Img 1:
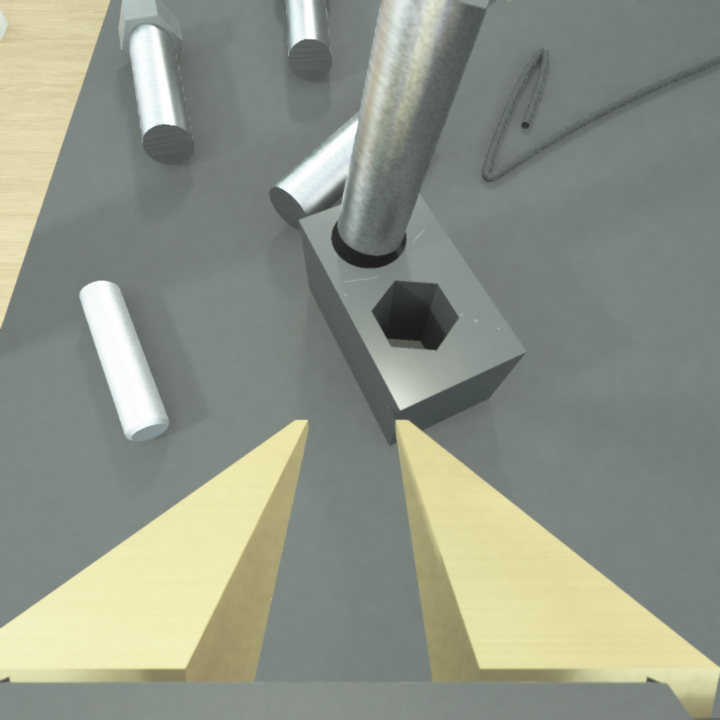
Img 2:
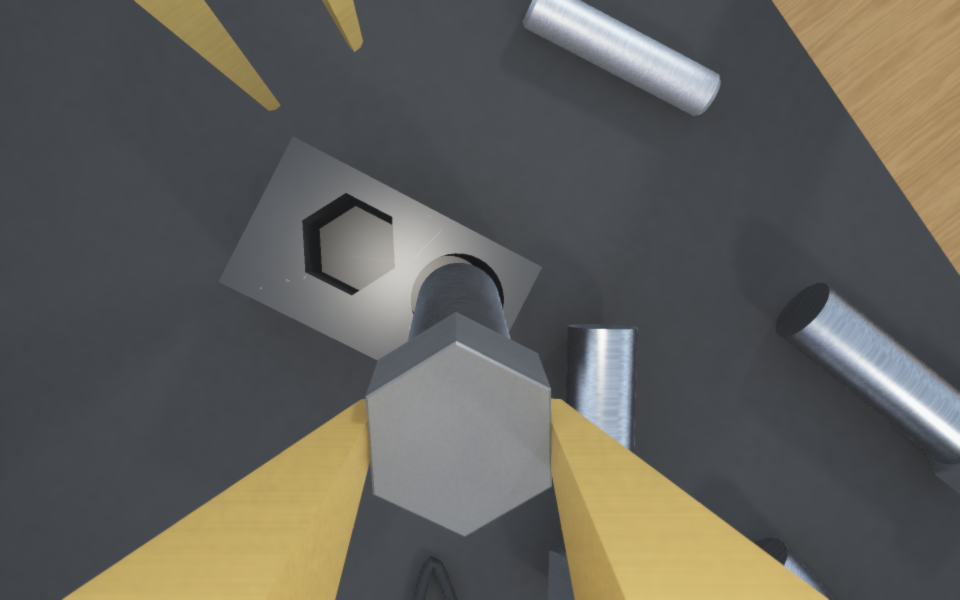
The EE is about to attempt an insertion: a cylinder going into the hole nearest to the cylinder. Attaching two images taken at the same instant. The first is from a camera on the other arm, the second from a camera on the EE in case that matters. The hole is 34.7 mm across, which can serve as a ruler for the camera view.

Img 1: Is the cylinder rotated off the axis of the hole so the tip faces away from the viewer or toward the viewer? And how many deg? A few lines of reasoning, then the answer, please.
Tip at [370, 229]
50 mm back along its center line: [398, 129]
If it were straight, that would be at [375, 137]
The difference has a component of 10.7 px away from the viewer
At about 2.01 px/mm, that's 10.7 / 2.01 = 5.3 mm
Its back end leans asin(5.3 / 50) = 6° that way, so its tip points toward the viewer
=> toward, 6 degrees

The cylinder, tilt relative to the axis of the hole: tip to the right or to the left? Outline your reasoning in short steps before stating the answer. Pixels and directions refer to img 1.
Tip at [370, 229]
50 mm back along its center line: [398, 129]
If it were straight, that would be at [375, 137]
The difference has a component of 22.7 px to the right
At about 2.8 px/mm, that's 22.7 / 2.8 = 8.1 mm
Its back end leans asin(8.1 / 50) = 9° that way, so its tip points to the left
=> left

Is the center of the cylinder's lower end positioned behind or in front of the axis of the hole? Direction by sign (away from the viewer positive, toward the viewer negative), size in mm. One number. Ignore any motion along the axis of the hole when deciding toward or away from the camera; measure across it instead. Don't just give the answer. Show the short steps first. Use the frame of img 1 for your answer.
Tip at [370, 229], hole at [368, 237]
Gap along the axis ≈ 4.1 mm
Pushed straight in, it lands at [370, 235]
Its miss has a component of 1.5 px away from the viewer
Scale that way ≈ 1.76 px/mm
Offset = 1.5 / 1.76 = 0.9 mm
=> 0.9

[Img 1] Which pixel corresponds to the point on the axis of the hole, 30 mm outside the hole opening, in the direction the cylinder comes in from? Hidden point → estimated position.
[371, 188]

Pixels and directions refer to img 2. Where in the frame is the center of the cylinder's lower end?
[458, 303]

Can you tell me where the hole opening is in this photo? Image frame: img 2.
[457, 300]

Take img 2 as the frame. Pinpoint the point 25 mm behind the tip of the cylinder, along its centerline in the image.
[458, 320]

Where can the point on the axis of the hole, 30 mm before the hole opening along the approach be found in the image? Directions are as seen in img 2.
[464, 303]

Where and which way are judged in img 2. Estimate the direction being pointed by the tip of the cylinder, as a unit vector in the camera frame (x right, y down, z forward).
[-0.02, -0.23, 0.97]

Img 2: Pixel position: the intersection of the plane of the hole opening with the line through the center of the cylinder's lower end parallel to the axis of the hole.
[457, 302]

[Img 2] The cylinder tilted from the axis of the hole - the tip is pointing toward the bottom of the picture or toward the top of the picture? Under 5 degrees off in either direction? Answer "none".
up
